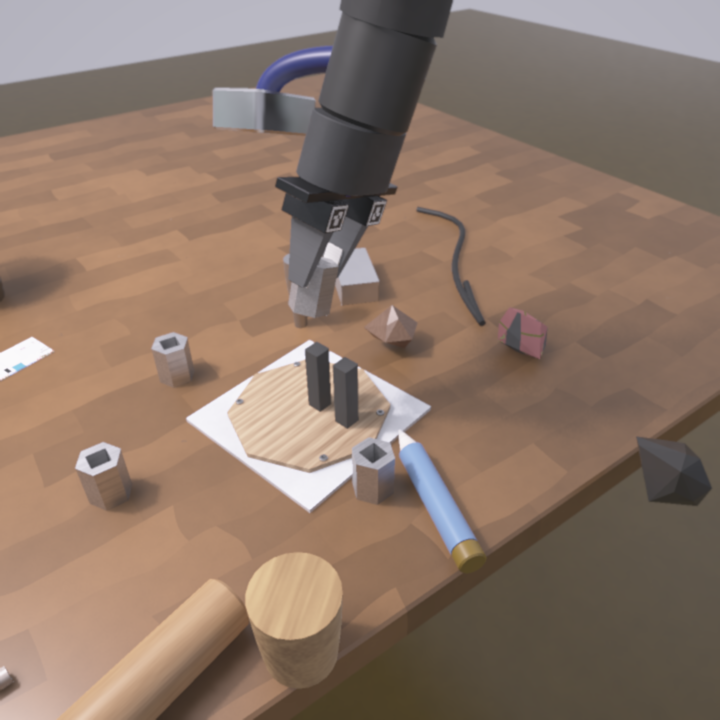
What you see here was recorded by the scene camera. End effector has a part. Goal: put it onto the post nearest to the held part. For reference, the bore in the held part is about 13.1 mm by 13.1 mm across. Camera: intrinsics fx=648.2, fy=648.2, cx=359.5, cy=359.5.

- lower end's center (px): (308, 309)
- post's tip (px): (316, 348)
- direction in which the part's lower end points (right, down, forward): [-0.20, 0.89, 0.40]
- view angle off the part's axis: 70°
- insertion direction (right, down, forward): [0.01, 0.79, 0.62]

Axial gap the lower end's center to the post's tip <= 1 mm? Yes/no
no
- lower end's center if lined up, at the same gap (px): (314, 308)
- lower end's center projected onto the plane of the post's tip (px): (311, 350)

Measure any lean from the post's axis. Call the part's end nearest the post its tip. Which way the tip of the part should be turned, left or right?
It should be turned to the right.

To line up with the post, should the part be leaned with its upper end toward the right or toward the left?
Its upper end should be leaned toward the left.

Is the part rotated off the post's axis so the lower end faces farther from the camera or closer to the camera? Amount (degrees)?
13° closer

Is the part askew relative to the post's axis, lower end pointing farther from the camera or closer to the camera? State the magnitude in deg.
13° closer
